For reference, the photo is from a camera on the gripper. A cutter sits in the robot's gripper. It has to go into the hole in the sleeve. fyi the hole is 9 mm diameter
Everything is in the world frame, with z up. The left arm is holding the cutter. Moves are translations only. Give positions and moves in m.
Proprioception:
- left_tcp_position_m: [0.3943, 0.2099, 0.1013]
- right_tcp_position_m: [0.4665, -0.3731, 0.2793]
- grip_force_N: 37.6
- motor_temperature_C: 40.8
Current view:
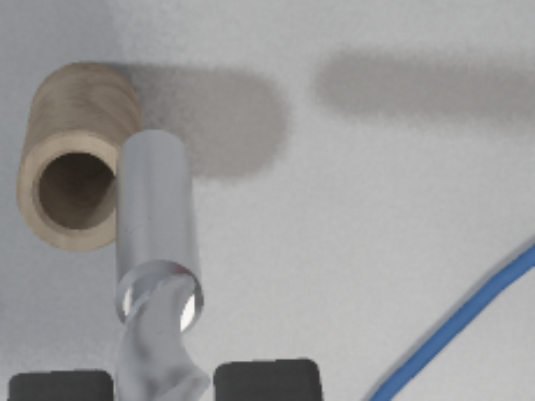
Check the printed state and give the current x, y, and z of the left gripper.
[0.3943, 0.2099, 0.1013]
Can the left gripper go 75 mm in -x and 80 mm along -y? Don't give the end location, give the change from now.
[-0.0750, -0.0800, 0.0000]
